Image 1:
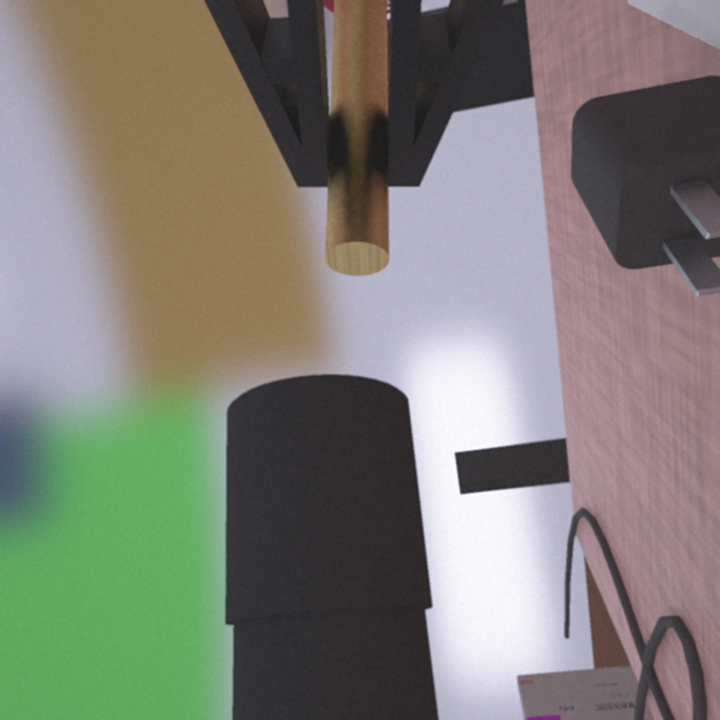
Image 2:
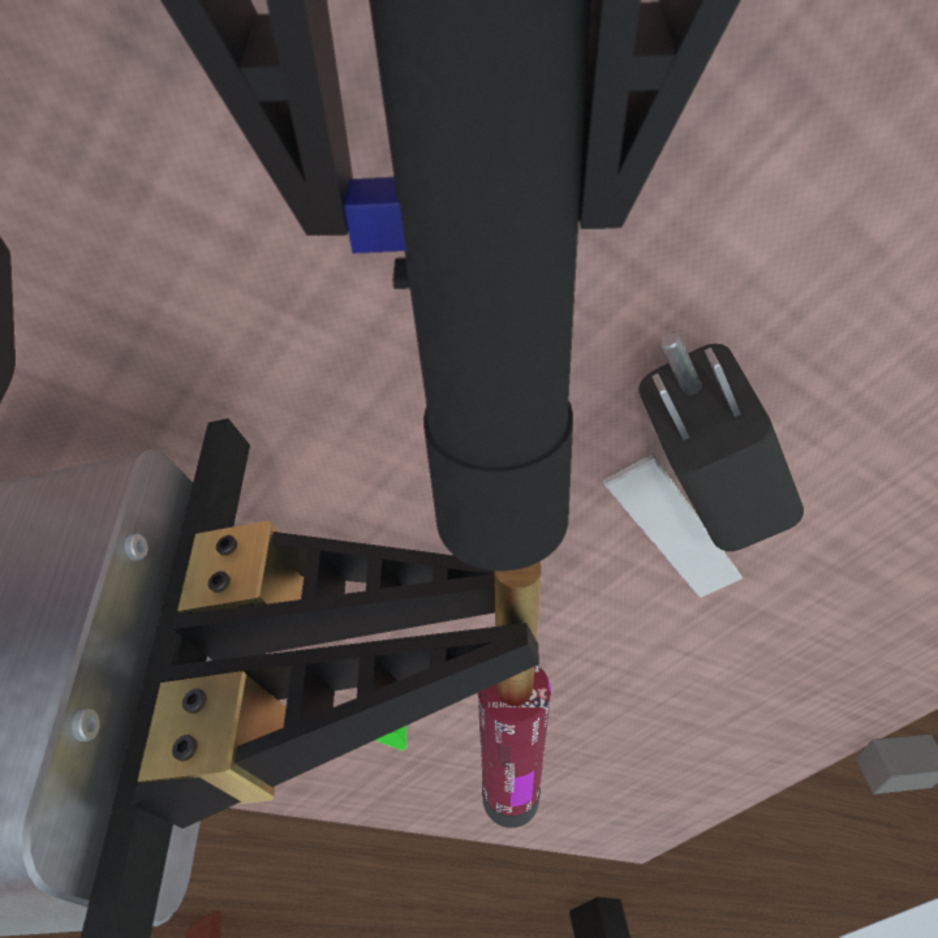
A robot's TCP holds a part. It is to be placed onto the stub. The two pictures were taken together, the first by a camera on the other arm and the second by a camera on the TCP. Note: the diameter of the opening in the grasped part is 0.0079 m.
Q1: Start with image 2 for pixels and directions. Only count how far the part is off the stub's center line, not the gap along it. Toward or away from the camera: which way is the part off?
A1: Toward the camera
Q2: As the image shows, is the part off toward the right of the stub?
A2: No
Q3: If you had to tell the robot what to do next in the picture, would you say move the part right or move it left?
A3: I'd say move it right.
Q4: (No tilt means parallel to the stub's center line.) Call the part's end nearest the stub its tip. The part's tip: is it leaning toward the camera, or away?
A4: toward
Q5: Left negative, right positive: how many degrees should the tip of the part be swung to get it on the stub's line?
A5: -2°
